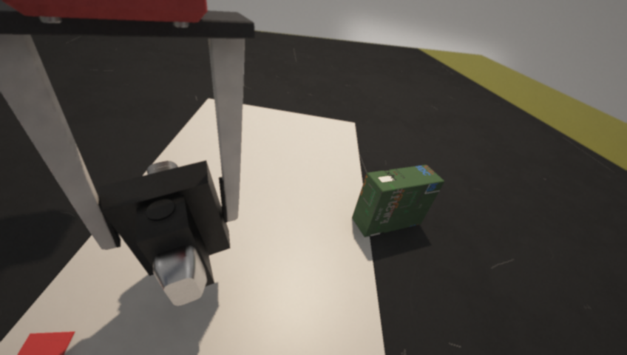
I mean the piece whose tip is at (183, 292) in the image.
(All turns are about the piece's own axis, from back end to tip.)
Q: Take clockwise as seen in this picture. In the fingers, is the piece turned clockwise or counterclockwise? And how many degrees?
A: counterclockwise, 8°
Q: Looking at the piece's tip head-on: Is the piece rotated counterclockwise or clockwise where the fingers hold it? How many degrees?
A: counterclockwise, 8°
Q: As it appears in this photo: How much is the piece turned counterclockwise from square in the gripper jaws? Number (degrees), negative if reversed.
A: 8
